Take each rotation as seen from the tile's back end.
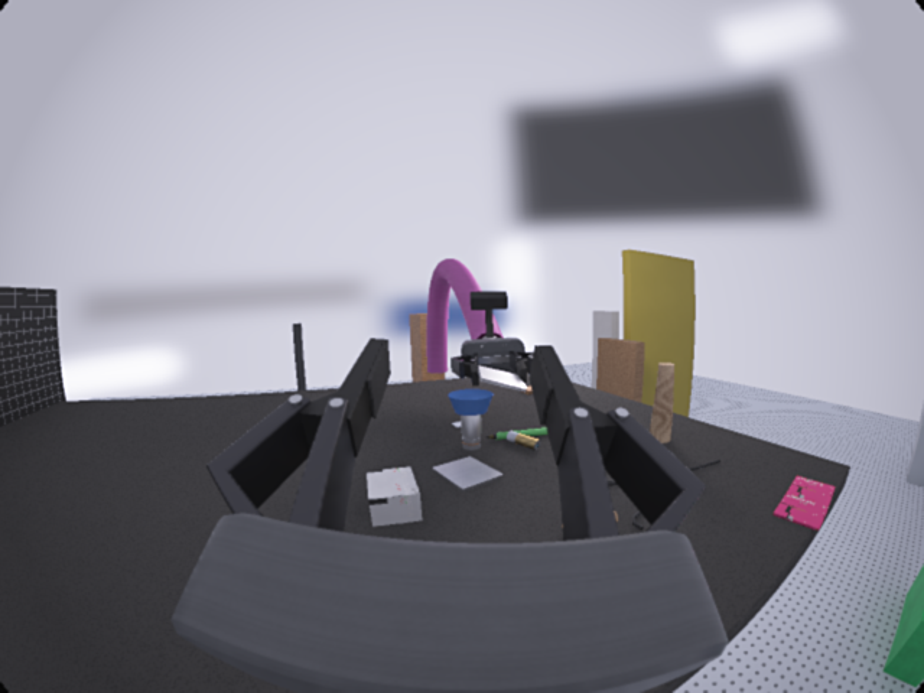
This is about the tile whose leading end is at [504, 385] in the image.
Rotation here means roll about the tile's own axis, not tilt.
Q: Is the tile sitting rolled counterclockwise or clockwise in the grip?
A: Counterclockwise
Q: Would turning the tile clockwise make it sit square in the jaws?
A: Yes
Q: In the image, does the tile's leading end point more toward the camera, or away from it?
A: Toward
